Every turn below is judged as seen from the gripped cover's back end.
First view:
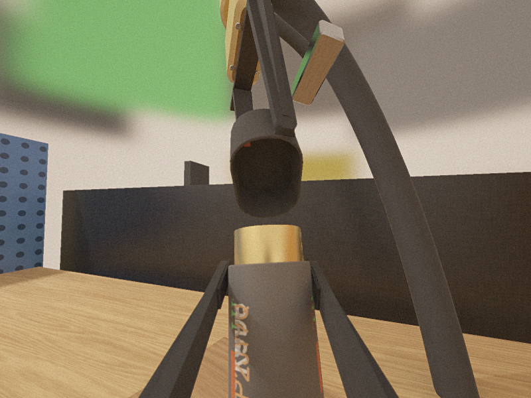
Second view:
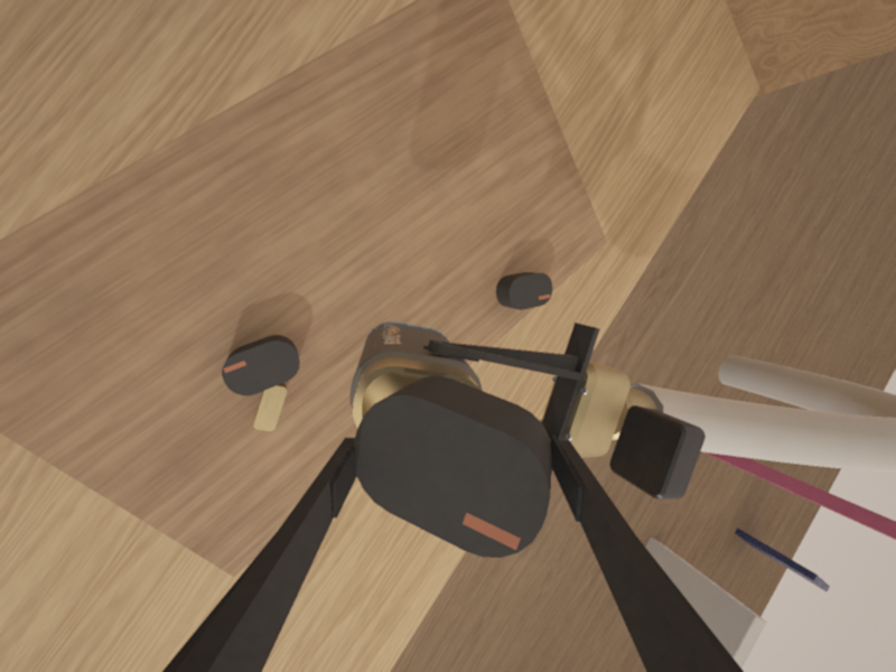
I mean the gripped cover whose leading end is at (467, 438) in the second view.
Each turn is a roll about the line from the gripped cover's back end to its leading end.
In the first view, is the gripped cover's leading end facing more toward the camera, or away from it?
toward
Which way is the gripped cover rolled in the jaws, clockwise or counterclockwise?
clockwise
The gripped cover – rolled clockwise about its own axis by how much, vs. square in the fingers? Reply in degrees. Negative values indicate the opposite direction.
17
